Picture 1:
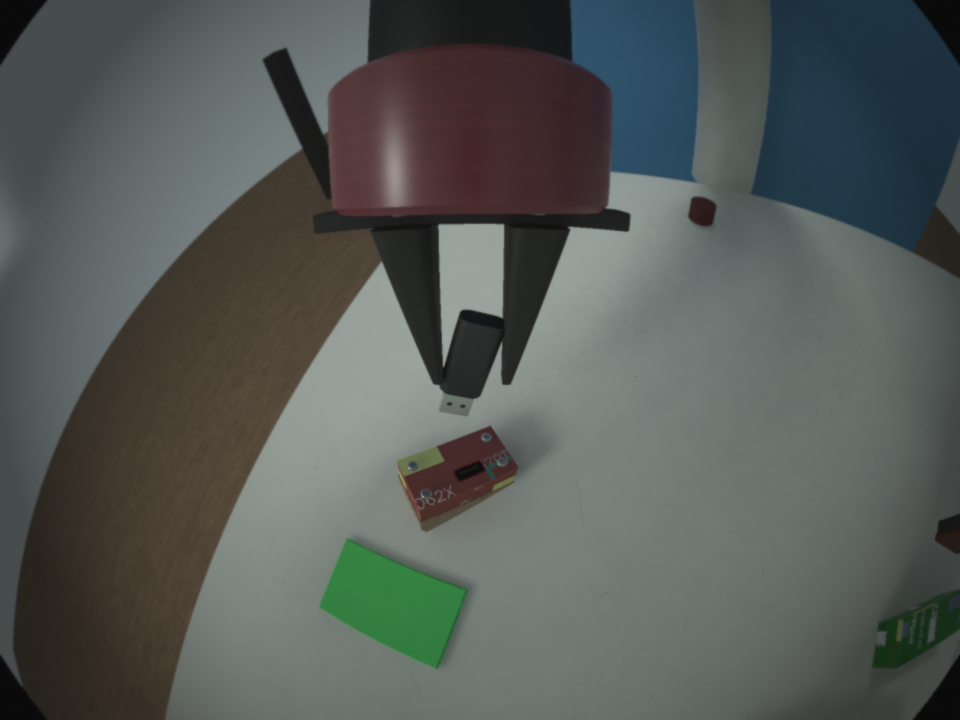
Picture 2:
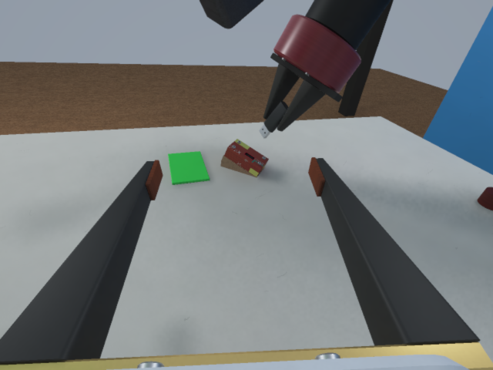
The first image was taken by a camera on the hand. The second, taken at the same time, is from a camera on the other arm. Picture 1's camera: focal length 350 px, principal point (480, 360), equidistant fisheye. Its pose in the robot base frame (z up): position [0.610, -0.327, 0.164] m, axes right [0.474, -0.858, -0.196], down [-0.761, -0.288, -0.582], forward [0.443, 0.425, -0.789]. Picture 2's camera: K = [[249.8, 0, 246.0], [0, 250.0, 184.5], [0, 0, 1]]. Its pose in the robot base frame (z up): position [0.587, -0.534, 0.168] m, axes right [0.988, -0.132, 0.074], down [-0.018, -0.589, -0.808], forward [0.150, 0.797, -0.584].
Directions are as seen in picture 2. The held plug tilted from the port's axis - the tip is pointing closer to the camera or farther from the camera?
farther
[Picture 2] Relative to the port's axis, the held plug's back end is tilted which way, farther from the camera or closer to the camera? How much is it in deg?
2° closer
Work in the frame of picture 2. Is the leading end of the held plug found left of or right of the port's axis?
right
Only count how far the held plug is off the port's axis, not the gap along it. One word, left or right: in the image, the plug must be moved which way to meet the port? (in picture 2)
left
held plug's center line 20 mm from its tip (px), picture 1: (465, 374)
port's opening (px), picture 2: (249, 156)
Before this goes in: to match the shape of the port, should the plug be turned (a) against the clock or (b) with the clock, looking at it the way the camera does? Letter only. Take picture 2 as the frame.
a
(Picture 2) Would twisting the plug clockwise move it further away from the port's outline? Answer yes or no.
Yes
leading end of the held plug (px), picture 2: (262, 134)
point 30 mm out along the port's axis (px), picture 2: (259, 136)
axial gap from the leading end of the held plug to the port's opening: 24.6 mm
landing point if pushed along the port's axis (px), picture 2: (254, 150)
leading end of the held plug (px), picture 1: (453, 410)
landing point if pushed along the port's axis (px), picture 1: (451, 442)
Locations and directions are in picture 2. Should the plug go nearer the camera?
Yes
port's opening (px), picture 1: (469, 470)
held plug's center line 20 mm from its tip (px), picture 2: (272, 122)
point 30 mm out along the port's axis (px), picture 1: (475, 433)
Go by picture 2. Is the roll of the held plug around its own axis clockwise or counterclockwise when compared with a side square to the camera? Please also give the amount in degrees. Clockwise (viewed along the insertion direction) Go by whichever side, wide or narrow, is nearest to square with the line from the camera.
Can't tell exactly from this view: probably between 54° clockwise and 12° clockwise. I'd look again from closer, or from another side.
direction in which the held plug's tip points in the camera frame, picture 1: [-0.27, 0.75, 0.60]
